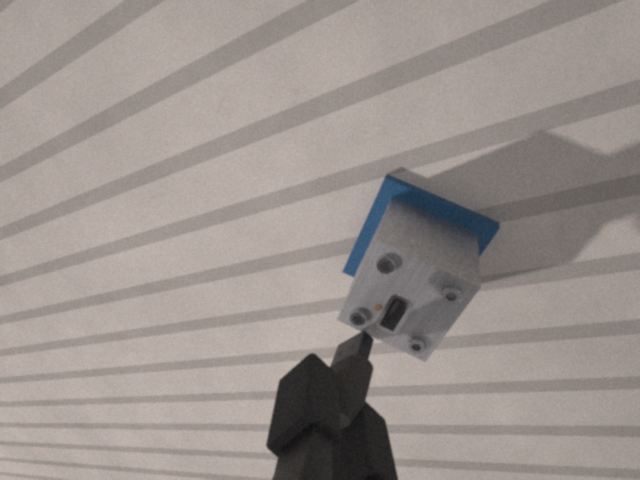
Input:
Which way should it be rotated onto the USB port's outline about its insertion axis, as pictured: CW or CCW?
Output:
CCW
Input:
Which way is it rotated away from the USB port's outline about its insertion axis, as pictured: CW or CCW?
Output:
CW
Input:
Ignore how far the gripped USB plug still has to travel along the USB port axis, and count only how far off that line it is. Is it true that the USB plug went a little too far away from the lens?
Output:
Yes
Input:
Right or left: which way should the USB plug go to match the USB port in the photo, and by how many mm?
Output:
Right, 9 mm
